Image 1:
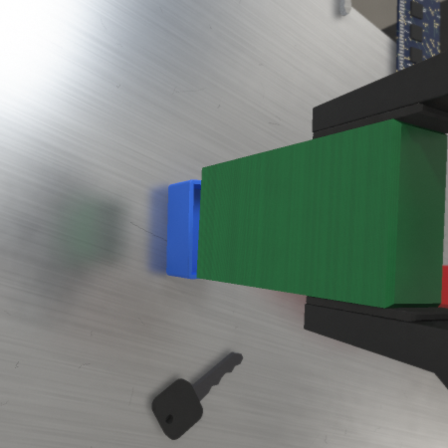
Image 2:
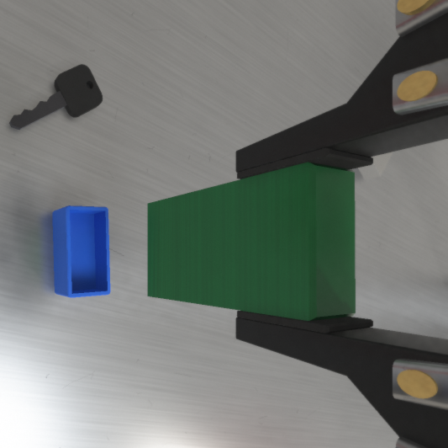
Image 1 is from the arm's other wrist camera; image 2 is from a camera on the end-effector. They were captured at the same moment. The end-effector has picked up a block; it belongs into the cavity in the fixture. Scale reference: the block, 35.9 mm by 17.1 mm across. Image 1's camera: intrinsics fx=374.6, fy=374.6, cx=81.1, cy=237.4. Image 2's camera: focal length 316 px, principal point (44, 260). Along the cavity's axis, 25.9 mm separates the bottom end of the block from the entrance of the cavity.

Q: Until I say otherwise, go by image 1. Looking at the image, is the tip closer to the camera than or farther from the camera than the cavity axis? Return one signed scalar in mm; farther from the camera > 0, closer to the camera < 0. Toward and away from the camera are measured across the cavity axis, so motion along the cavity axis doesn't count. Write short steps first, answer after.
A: Image 1: tip at (218, 224), cavity at (210, 229)
Image 2: tip at (163, 250), cavity at (89, 251)
Let g be the gap along the axis, d the offset away from image 1's camera, and s the offset downward in image 1
s ≈ -1.9 mm
In image 1 it looks 2.3 mm out along the axis: 0.65 g + 0.76 d + 0.01 s = 2.3
In image 2 it looks 29.4 mm out along the axis: 0.49 g - 0.87 d - 0.04 s = 29.4
Solving: g = 25.9 mm, d = -19.1 mm
=> -19.1

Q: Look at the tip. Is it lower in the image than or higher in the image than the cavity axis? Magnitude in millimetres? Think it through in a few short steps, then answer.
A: Tip at (218, 224), cavity at (210, 229)
Gap along the axis ≈ 25.9 mm
Pushed straight in, it lands at (172, 226)
Its miss has a component of 4.6 px up in the image
Scale that way ≈ 2.44 px/mm
Offset = 4.6 / 2.44 = 1.9 mm
=> 1.9 mm higher

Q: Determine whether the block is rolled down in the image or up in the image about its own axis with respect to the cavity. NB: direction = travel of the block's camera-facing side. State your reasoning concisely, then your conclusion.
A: Across its tip, its midline runs from (215, 275) to (220, 174)
Matched to the cavity, that would run from (216, 275) to (219, 174)
So it's rolled about 2° up in the image
=> up

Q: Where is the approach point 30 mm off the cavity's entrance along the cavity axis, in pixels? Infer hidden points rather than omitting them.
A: (270, 228)

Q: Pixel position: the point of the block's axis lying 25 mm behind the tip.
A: (282, 222)

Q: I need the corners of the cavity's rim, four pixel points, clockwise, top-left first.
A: (193, 183), (229, 187), (227, 274), (191, 274)

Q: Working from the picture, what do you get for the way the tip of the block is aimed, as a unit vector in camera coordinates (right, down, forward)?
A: [-0.36, 0.00, 0.93]

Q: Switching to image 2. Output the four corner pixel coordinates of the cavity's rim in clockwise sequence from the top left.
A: (69, 209), (105, 210), (107, 291), (71, 293)

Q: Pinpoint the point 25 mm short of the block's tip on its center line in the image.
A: (217, 247)

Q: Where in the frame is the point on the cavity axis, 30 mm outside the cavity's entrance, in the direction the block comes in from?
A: (129, 249)

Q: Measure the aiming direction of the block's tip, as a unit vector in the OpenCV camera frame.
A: [-0.36, 0.00, 0.93]

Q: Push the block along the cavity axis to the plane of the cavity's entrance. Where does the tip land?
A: (124, 251)
